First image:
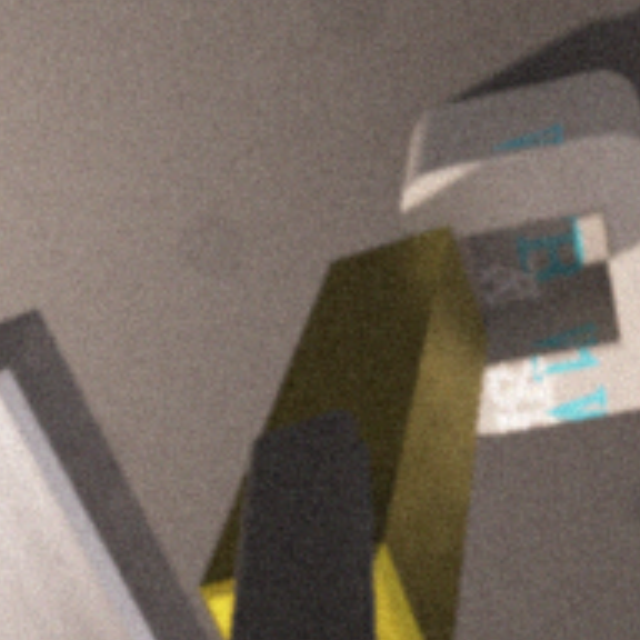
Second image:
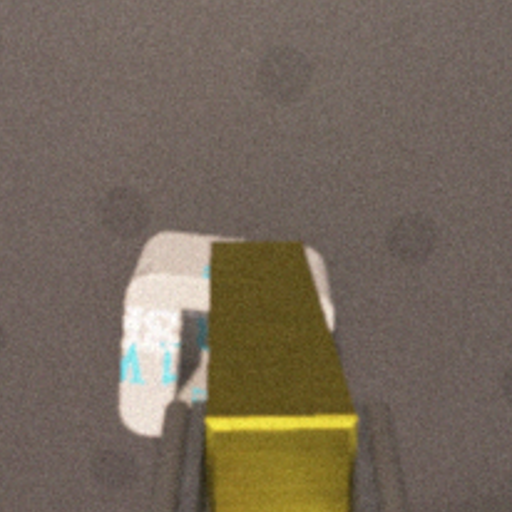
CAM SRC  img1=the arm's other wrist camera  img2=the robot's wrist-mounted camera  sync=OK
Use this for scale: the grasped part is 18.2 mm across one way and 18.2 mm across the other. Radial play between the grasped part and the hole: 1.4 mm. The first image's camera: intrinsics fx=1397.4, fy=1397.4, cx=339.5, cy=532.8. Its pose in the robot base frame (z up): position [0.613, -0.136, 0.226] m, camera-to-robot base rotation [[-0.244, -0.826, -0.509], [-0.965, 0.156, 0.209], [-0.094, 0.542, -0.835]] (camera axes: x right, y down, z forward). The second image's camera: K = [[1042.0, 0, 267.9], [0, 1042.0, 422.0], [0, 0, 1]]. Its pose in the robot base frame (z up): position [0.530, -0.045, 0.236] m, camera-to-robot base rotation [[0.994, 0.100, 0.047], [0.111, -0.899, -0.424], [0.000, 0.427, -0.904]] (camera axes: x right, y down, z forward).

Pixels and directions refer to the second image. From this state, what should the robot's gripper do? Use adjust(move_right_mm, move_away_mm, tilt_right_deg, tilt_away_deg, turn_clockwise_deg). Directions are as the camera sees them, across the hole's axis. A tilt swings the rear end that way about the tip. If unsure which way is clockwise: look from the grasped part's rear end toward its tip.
adjust(-4.8, 18.3, -2, 2, 6)

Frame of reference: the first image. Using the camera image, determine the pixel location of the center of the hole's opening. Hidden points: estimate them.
(540, 293)

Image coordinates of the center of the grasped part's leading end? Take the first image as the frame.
(410, 297)

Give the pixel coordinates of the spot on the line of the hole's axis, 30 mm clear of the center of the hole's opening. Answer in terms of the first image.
(546, 385)

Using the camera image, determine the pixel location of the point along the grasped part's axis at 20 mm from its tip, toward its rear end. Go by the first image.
(397, 352)

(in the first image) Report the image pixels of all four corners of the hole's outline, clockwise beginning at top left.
(455, 240), (601, 210), (622, 343), (483, 369)

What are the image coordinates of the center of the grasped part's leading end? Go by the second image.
(256, 284)

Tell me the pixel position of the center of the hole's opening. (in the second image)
(227, 362)

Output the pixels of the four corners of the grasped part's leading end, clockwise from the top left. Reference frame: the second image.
(214, 245), (297, 244), (296, 322), (216, 323)

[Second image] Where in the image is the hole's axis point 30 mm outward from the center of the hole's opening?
(221, 424)

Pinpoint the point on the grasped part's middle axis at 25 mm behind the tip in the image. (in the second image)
(261, 323)

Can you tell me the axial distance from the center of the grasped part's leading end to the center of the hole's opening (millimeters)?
2.3

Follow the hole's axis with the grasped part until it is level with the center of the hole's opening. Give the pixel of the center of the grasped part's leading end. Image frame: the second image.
(256, 281)

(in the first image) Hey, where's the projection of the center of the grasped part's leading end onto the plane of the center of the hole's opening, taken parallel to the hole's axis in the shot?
(411, 291)

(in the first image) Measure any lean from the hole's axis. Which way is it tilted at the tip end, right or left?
right

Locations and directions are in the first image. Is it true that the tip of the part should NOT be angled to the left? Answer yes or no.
no
